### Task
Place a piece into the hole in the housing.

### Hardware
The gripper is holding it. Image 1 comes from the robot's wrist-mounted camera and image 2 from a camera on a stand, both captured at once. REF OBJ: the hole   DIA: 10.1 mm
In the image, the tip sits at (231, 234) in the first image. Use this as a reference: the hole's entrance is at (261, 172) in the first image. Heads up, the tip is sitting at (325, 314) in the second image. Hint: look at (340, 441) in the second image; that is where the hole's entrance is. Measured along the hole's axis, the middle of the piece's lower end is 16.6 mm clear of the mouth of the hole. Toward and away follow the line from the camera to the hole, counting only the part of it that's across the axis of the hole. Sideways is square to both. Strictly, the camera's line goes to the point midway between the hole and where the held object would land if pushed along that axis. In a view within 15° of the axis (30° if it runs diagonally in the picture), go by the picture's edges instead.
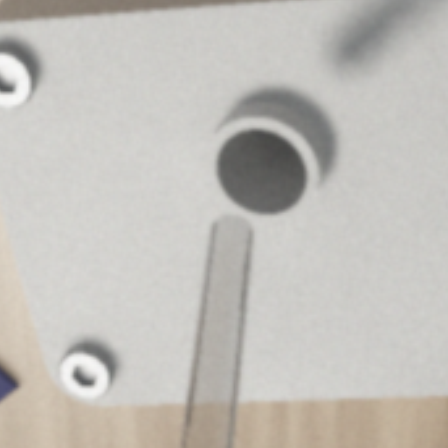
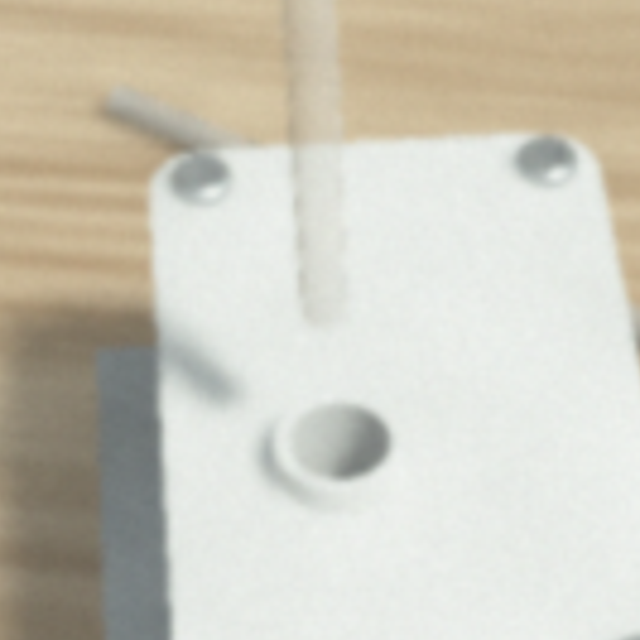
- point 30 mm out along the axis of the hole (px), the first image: (194, 316)
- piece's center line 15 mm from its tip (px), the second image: (317, 173)
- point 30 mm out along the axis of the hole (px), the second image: (342, 211)
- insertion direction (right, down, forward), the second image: [0.02, 0.61, 0.79]
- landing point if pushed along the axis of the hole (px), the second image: (324, 435)
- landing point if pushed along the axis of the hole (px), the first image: (266, 159)

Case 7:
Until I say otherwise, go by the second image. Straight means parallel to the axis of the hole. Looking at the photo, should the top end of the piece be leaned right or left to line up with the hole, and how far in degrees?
Right, 3°

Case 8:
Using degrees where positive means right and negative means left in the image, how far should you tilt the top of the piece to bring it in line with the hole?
3°

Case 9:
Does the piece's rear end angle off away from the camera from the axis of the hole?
yes

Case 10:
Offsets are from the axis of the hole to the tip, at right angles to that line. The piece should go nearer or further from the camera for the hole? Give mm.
Nearer, 1 mm.

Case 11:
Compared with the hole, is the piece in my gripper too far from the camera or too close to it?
It's too far from the camera.

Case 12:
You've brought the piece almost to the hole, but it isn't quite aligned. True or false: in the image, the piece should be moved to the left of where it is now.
False

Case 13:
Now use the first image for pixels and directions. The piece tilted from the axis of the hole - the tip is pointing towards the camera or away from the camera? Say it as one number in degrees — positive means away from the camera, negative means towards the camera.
8

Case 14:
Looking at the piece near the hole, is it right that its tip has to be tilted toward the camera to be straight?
Yes
